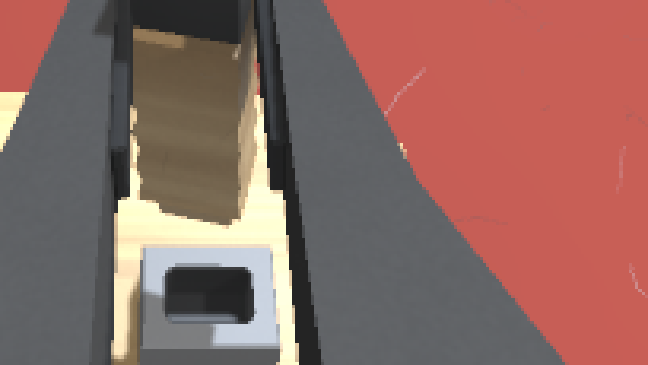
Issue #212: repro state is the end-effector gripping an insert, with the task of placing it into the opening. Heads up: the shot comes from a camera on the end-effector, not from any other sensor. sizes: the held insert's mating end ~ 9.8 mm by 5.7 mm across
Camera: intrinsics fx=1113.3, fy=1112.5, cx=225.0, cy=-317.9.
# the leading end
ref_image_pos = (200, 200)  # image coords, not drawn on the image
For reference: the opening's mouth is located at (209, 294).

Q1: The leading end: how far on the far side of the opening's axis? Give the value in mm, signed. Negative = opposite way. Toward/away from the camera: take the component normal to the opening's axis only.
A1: 3.9
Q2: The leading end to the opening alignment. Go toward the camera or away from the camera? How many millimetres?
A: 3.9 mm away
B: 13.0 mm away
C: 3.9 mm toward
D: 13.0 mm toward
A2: C
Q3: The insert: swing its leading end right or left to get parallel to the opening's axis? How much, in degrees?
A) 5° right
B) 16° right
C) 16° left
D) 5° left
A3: D
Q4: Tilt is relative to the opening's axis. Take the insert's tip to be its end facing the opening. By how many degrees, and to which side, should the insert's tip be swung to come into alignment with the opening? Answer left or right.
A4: 5 degrees, left
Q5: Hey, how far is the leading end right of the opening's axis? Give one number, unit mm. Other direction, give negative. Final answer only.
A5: -2.7
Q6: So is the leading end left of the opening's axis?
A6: yes
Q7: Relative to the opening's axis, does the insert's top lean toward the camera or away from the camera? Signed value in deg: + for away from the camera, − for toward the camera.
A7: -2
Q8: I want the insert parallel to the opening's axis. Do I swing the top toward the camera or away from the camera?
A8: away
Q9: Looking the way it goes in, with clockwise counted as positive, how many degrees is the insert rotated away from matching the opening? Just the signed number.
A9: +16
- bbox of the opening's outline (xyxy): [166, 267, 253, 321]
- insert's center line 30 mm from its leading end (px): (194, 41)
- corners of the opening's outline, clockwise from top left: (166, 267), (249, 268), (253, 321), (166, 321)
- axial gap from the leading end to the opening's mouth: 13.5 mm
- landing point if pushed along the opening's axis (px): (192, 262)
